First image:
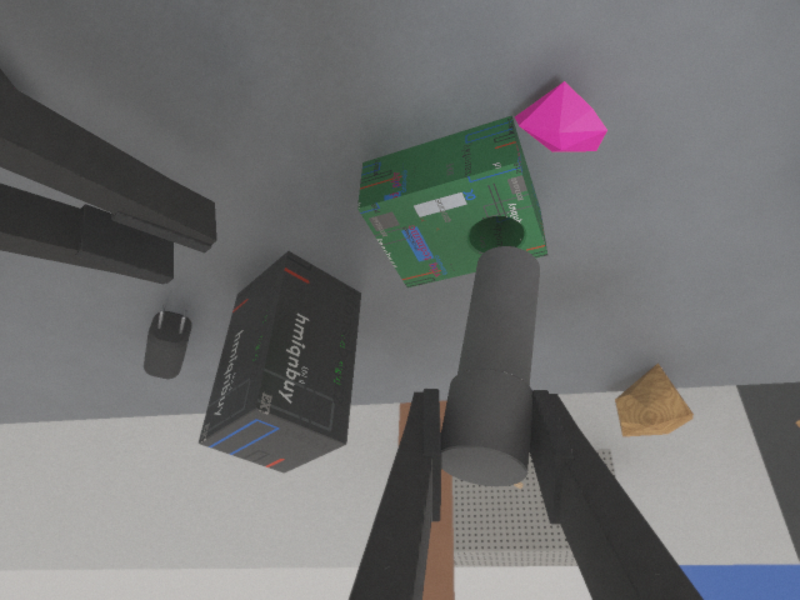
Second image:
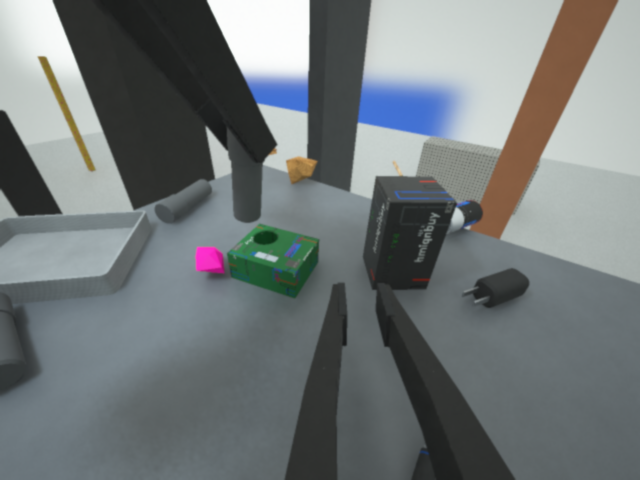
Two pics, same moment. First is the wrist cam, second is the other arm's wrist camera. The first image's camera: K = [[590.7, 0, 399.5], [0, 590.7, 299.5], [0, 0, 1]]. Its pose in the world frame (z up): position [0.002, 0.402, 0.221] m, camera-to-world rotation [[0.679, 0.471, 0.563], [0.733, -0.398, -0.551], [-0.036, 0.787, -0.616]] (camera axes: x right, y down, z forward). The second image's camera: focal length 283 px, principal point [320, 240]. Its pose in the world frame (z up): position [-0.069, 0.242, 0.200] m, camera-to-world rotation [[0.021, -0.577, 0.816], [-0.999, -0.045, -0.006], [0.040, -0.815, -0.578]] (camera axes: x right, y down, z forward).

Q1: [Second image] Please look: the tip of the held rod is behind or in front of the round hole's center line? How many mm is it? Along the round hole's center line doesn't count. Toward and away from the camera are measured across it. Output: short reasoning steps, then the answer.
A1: The second image: tip at [247, 215], round hole at [265, 237]
The first image: tip at [508, 264], round hole at [496, 237]
Let g be the gap along the axis, d the offset away from the second image's camera, and s the offset to the right in the second image
s ≈ -15.1 mm
In the second image it looks 21.0 mm out along the axis: 0.82 g + 0.57 d + 0.02 s = 21.0
In the first image it looks 3.8 mm across the axis (right is positive): 0.73 d - 0.69 s = 3.8
Solving: g = 32.3 mm, d = -9.1 mm
Final answer: In front, 9.1 mm

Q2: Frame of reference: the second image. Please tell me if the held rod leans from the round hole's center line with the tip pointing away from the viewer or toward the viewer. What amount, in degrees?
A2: Away, 9°

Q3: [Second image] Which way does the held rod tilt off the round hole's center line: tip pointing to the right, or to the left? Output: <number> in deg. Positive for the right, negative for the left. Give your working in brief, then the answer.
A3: Tip at [247, 215]
50 mm back along its center line: [247, 167]
If it were straight, that would be at [240, 163]
The difference has a component of 6.0 px to the right
At about 1.26 px/mm, that's 6.0 / 1.26 = 4.8 mm
Its rear end leans asin(4.8 / 50) = 6° that way, so its tip points to the left
Final answer: -6

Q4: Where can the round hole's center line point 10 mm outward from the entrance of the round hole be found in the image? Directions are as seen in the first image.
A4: [498, 253]

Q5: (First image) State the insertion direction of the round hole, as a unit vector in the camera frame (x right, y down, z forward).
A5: [0.04, -0.79, 0.62]

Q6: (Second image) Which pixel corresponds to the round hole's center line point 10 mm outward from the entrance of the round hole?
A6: [264, 228]

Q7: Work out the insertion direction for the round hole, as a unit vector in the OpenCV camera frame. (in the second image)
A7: [-0.04, 0.82, 0.58]

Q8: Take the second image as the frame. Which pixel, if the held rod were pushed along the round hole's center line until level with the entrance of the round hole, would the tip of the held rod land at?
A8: [250, 243]

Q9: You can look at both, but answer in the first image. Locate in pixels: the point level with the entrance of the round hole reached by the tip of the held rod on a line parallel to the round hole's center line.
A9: [503, 209]

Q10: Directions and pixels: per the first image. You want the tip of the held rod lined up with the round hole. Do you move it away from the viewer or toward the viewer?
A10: Away

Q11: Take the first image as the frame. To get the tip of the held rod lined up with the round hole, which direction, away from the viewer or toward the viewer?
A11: Away

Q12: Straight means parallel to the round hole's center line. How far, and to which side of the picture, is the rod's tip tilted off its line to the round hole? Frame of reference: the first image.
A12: 10° to the right

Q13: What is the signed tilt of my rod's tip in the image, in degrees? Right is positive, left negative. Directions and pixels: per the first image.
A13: 10°
